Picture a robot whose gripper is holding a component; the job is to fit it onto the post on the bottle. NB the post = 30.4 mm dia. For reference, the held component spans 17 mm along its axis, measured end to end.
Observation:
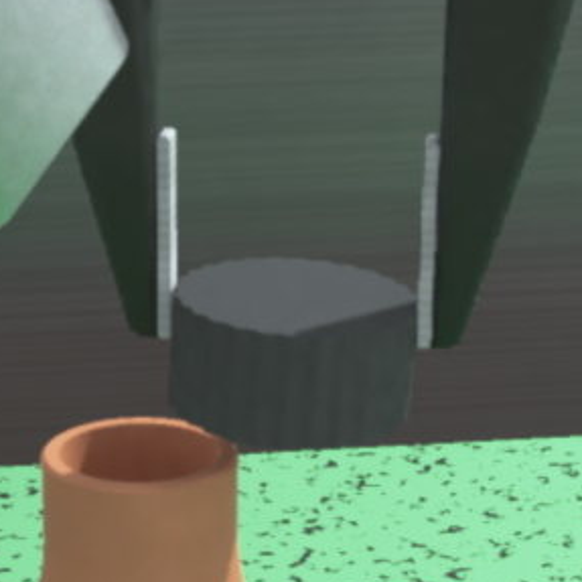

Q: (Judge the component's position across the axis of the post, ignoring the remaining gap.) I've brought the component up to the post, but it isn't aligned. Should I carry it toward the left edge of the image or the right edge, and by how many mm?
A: The left edge, 22.3 mm
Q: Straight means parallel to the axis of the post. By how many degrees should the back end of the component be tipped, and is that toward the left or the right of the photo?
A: 3.2°, toward the left.
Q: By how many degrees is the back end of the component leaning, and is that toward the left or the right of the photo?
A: 3.2°, toward the right.
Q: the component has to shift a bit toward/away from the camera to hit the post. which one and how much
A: away, 4.2 mm
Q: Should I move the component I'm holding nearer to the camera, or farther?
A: I should move it farther.
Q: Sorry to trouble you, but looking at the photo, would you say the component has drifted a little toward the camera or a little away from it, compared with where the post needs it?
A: toward
